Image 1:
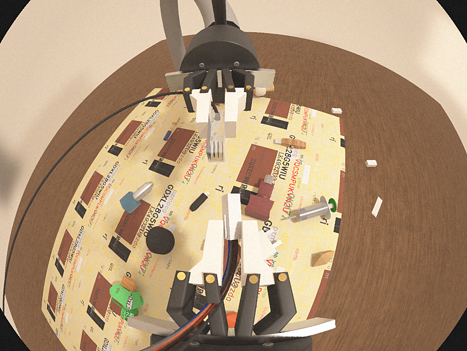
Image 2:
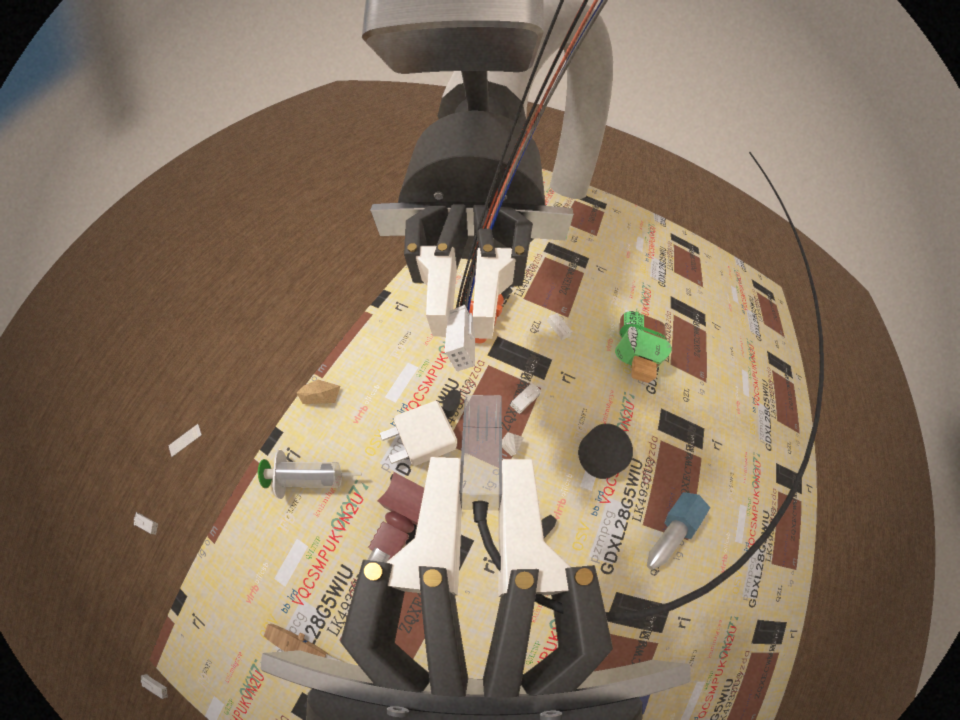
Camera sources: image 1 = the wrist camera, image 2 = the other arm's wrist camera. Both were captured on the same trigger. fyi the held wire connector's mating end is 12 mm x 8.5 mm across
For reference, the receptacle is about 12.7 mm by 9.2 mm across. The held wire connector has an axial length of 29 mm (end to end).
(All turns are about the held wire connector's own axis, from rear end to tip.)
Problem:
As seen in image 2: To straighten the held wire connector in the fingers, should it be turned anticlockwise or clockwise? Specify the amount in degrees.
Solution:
Clockwise, 23°
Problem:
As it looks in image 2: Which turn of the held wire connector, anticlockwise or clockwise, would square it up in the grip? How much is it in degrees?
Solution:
Clockwise, 23°
